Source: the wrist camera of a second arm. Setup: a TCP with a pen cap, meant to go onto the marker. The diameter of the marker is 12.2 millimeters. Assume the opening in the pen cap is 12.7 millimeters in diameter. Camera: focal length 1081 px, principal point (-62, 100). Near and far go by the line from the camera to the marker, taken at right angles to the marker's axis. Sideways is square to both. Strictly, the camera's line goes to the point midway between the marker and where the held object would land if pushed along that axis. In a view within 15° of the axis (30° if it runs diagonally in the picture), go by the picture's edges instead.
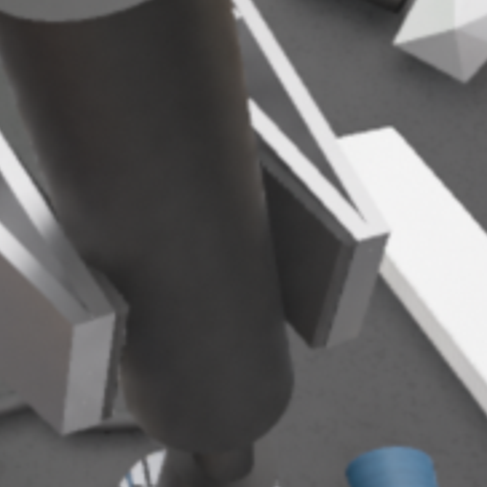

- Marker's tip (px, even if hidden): (234, 409)
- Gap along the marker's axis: 6 mm
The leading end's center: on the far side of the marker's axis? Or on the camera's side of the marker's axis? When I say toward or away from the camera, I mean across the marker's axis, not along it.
Camera's side
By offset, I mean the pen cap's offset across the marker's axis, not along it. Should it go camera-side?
No.
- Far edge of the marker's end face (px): (237, 395)
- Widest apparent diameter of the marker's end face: 40 px
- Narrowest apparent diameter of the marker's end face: 28 px
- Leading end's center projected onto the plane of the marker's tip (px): (195, 422)
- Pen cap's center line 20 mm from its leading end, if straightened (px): (241, 212)
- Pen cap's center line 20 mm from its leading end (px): (170, 244)
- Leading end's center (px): (205, 377)
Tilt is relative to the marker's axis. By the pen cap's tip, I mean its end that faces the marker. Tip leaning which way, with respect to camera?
Away from the camera.
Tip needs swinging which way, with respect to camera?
Toward the camera.
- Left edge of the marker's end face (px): (215, 403)
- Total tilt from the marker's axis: 20 degrees
